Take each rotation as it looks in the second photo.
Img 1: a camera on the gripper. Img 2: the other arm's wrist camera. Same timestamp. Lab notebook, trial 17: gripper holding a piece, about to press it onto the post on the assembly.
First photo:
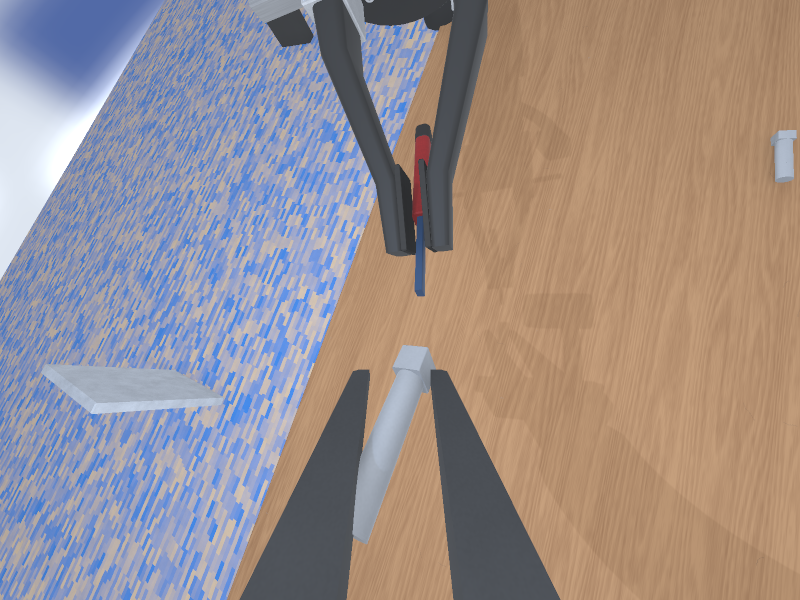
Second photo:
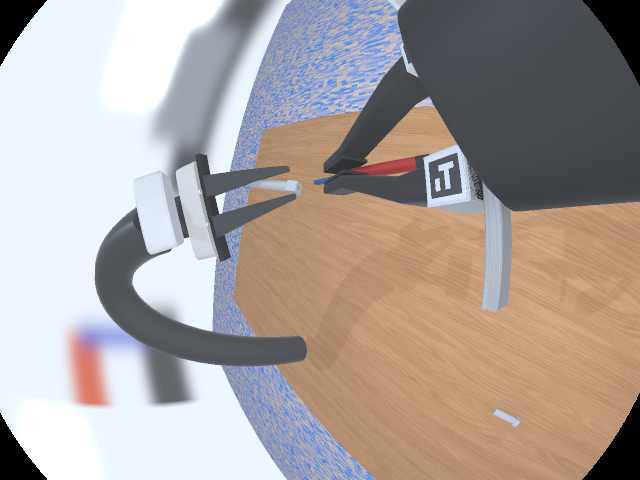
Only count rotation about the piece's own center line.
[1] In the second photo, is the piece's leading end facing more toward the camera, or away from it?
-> Toward
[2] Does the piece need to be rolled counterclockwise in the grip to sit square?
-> Yes
